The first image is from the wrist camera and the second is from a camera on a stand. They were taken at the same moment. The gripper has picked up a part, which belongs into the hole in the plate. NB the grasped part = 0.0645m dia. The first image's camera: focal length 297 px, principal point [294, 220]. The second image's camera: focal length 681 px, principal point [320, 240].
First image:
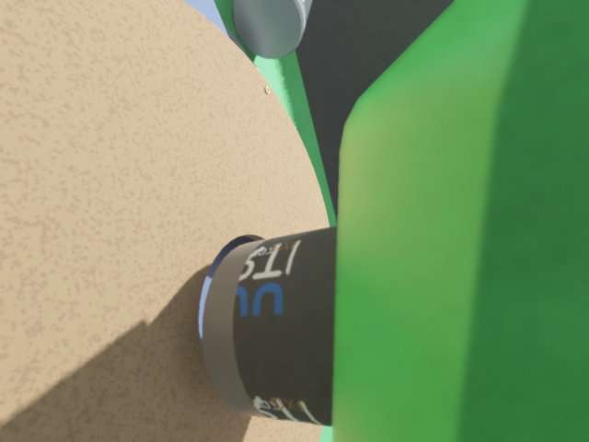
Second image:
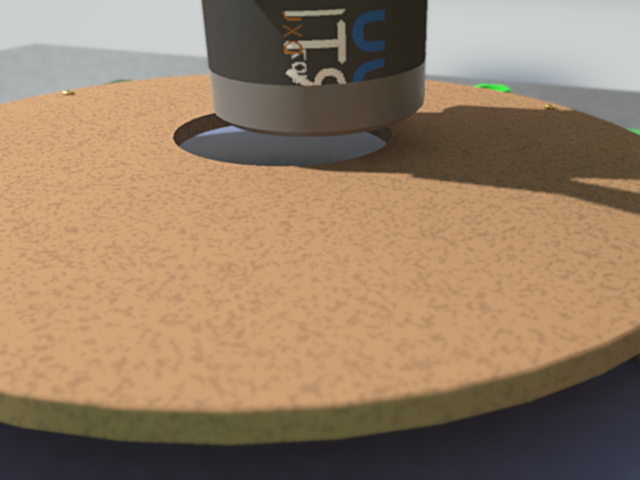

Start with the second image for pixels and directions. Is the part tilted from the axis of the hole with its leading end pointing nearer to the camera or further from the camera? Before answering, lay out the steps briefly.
If it were straight, the part would be seen about 76° from end-on
It's seen about 75° from end-on
Its rear end leans 76 - 75 = 1° nearer to the camera, so its leading end points further from the camera
Answer: Further
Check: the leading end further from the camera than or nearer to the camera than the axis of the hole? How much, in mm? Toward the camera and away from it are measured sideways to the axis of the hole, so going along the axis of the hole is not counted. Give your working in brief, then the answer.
The second image: leading end at [318, 106], hole at [283, 131]
The first image: leading end at [257, 321], hole at [256, 309]
Let g be the gap along the axis, d the offset away from the second image's camera, and s the offset to the right in the second image
s ≈ 11.3 mm
In the second image it looks 7.5 mm out along the axis: 0.96 g + 0.27 d - 0.01 s = 7.5
In the first image it looks 4.8 mm across the axis (down is positive): 0.58 d + 0.82 s = 4.8
Solving: g = 10.1 mm, d = -7.7 mm
Answer: Nearer, 7.7 mm
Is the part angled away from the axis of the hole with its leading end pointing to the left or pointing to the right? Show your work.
Leading end at [318, 106]
20 mm back along its center line: [316, 39]
If it were straight, that would be at [318, 39]
The difference has a component of 2.7 px to the left
At about 3.38 px/mm, that's 2.7 / 3.38 = 0.8 mm
Its rear end leans asin(0.8 / 20) = 2° that way, so its leading end points to the right
Answer: Right
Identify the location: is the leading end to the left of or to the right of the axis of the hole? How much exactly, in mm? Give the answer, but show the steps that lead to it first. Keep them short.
Leading end at [318, 106], hole at [283, 131]
Gap along the axis ≈ 10.0 mm
Pushed straight in, it lands at [318, 137]
Its miss has a component of 35.4 px to the right
Scale that way ≈ 3.13 px/mm
Offset = 35.4 / 3.13 = 11.3 mm
Answer: Right, 11.3 mm
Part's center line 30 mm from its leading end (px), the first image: [324, 318]
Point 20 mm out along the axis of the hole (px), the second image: [281, 69]
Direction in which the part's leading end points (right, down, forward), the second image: [0.04, 0.89, 0.45]
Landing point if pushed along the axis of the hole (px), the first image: [238, 321]
